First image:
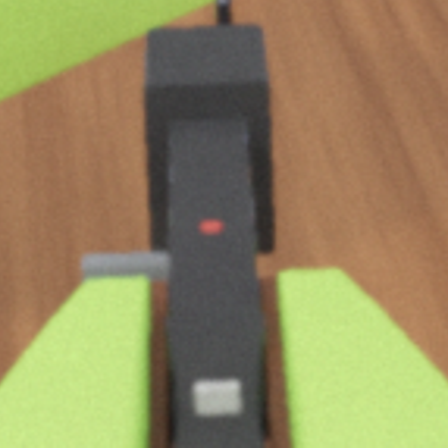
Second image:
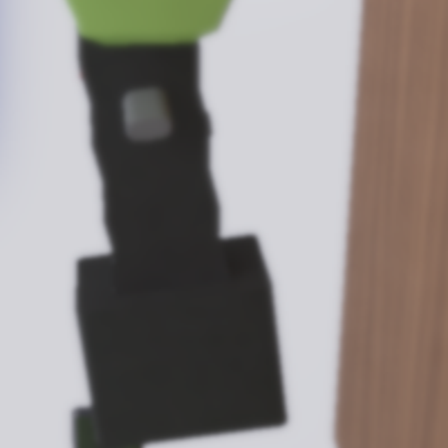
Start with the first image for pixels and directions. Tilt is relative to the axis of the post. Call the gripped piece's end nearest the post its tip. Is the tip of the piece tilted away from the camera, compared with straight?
Yes
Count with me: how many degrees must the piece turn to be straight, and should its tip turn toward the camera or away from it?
7 degrees, toward the camera.
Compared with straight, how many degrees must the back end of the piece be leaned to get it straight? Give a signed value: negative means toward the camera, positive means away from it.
+7°
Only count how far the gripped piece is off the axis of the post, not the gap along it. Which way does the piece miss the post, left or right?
left
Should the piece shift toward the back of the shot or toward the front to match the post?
Toward the front
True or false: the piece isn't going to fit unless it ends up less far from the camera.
True
